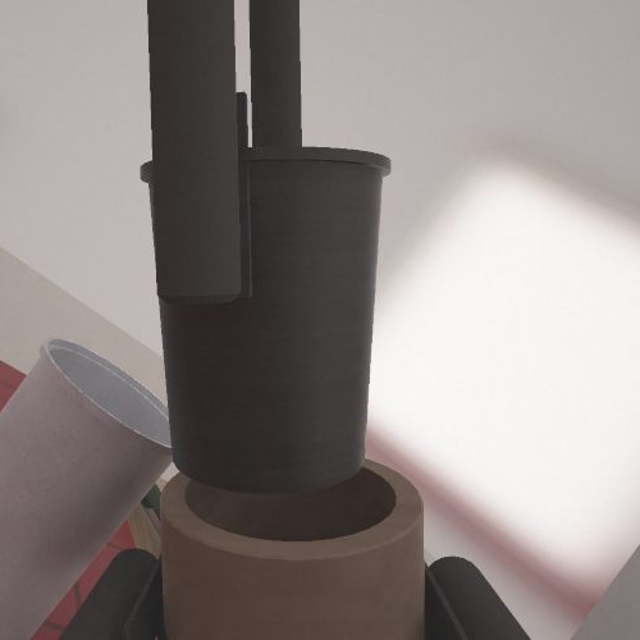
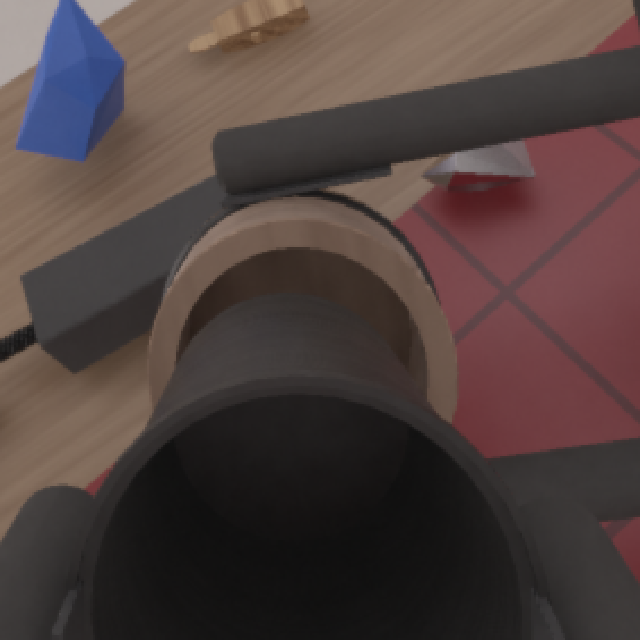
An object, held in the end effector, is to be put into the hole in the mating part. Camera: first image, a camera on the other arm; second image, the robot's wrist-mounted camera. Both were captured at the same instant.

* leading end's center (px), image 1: x=267, y=451
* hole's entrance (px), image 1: x=288, y=489
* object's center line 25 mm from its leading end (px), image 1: x=265, y=335
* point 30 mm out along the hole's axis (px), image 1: x=285, y=346
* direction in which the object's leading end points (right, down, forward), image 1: [0.02, 1.00, 0.09]
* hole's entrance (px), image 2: x=300, y=374
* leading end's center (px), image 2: x=289, y=417
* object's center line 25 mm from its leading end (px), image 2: x=294, y=482
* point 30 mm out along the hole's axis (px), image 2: x=301, y=444
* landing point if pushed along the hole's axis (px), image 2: x=289, y=402
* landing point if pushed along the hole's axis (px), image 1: x=268, y=483
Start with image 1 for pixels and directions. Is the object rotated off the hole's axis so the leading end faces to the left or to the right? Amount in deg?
1° left
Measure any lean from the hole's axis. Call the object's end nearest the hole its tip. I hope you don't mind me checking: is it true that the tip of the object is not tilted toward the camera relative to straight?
Yes
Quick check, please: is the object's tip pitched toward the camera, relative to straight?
No
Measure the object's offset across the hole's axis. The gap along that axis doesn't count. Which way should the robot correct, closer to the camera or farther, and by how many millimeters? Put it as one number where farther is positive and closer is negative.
-2.9 mm
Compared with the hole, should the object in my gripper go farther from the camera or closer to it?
It should go closer to the camera.
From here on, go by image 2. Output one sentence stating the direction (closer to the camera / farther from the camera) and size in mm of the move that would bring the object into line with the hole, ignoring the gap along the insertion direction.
Move it 4.8 mm closer to the camera.
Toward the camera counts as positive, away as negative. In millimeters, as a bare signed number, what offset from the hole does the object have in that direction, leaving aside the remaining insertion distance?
-4.8
